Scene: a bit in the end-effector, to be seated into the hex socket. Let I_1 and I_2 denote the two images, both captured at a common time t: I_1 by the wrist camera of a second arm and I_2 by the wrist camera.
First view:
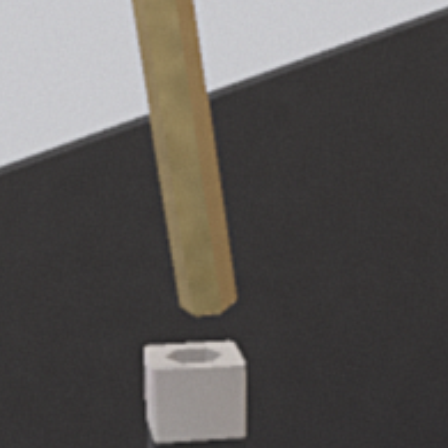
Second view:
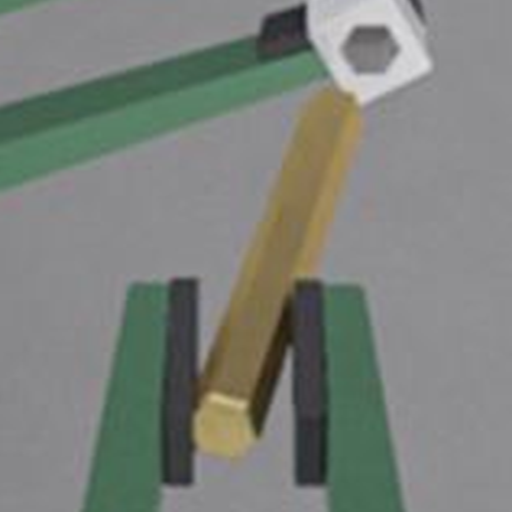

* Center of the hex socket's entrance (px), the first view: (193, 355)
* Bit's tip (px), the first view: (208, 305)
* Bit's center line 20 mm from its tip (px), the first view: (181, 127)
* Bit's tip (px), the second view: (335, 110)
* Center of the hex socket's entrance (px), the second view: (370, 49)
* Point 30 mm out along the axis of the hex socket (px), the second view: (385, 194)
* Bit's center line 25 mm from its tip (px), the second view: (295, 223)
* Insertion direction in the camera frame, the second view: [0.00, -0.45, 0.89]
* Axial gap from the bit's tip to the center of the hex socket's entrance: 0.70 cm
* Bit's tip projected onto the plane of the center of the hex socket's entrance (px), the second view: (333, 79)
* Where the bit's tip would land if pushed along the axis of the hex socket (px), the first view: (210, 367)

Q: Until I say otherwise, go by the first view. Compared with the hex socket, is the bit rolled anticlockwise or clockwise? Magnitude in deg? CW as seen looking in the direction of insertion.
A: Clockwise, 11°

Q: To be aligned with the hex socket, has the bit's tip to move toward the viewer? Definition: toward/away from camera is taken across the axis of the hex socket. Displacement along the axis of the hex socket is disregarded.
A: No

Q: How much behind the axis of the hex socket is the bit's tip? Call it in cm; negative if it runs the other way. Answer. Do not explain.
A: -0.48

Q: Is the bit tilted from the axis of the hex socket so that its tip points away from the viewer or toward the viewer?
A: Away

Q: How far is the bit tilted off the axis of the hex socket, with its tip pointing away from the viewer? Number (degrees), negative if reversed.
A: +8

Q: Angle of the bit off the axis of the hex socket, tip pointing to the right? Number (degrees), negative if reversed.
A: +7

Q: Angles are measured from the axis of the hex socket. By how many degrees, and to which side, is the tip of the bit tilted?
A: 7° to the right

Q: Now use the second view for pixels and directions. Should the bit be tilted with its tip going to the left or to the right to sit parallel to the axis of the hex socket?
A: Left

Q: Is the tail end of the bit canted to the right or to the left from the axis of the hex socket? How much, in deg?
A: Left, 10°
